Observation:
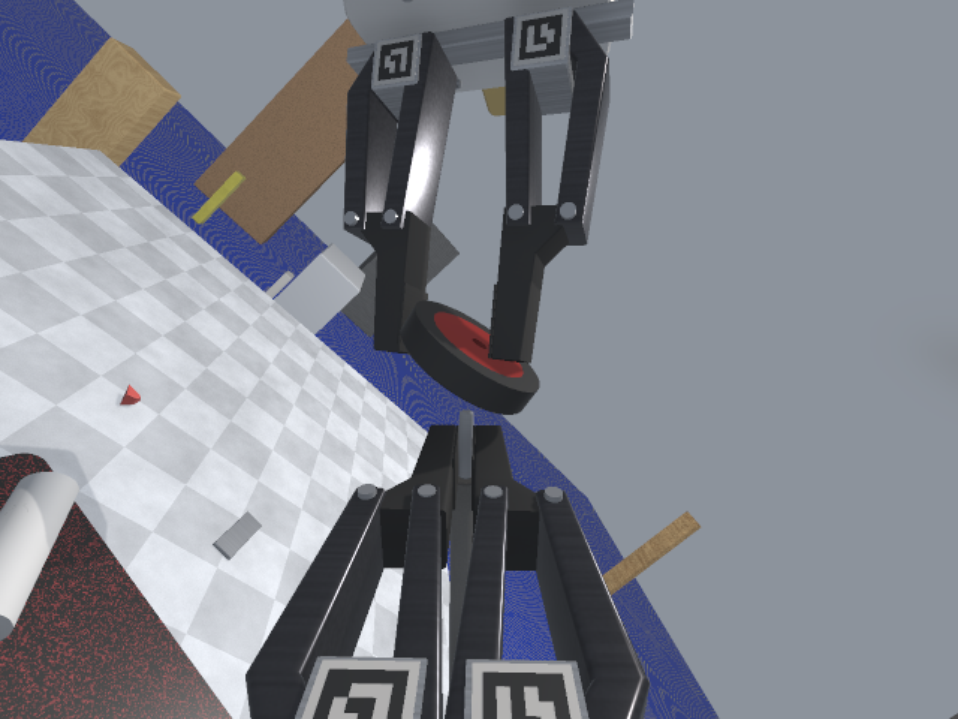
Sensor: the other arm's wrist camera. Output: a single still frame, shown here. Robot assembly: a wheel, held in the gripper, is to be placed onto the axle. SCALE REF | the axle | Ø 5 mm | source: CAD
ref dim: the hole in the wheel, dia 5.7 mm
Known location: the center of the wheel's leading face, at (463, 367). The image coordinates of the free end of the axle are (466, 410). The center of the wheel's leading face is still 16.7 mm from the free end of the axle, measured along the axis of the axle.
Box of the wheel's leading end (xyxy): [399, 323, 522, 416]
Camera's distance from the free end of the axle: 15.5 cm
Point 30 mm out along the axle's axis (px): (467, 325)
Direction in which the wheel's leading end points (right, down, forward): [-0.55, 0.78, 0.30]
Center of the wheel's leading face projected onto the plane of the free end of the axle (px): (462, 416)

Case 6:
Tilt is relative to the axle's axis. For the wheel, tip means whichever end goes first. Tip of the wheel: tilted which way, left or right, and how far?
32° to the left

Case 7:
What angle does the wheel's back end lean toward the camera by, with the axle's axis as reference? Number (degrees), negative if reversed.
13

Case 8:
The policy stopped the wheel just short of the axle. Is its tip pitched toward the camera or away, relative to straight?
Its tip is pitched away from the camera.

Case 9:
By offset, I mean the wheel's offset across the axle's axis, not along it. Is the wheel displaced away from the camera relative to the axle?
No

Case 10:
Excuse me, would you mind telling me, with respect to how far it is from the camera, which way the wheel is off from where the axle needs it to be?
Too near the camera
